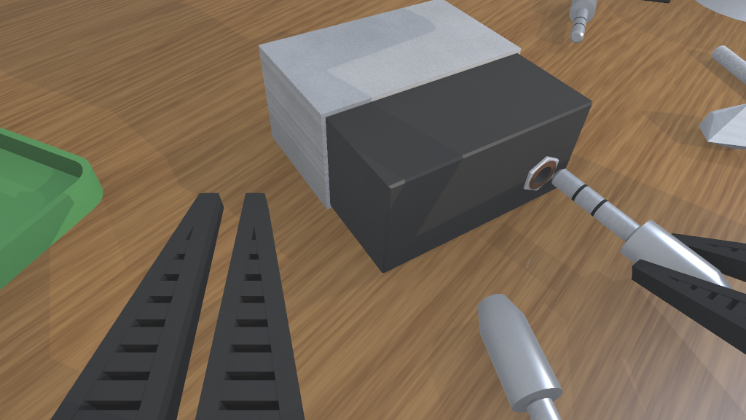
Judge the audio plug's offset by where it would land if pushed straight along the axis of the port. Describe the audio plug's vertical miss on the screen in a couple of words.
Too far up
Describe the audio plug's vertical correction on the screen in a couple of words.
Move it down
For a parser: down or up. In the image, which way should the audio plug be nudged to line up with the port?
down
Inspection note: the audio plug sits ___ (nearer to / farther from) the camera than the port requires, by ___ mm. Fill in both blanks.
Farther from, 3 mm
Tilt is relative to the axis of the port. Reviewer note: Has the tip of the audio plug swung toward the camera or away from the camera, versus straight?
The tip has swung 6° toward the camera.
